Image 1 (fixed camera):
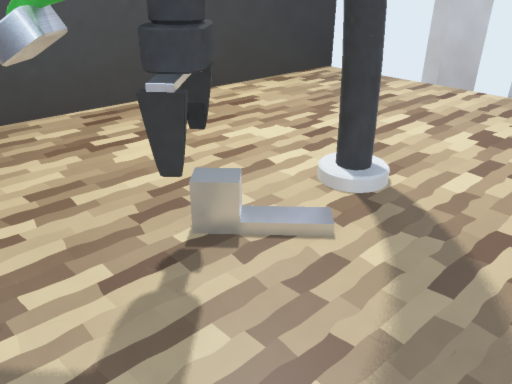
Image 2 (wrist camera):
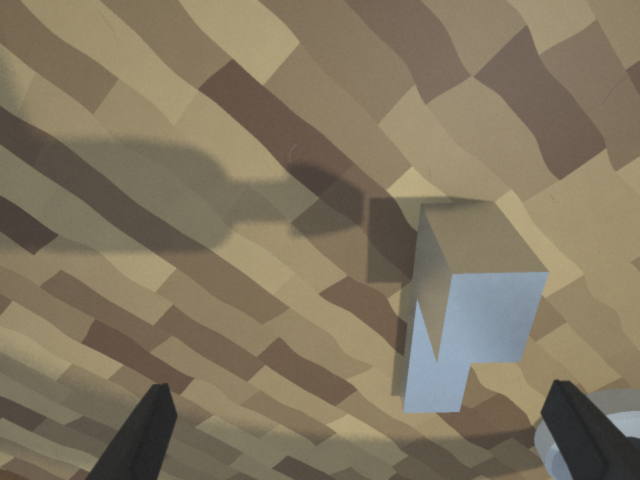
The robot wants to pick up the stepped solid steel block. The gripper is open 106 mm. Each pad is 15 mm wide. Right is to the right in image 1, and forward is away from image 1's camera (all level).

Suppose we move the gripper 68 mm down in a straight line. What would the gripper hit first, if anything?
The stepped solid steel block
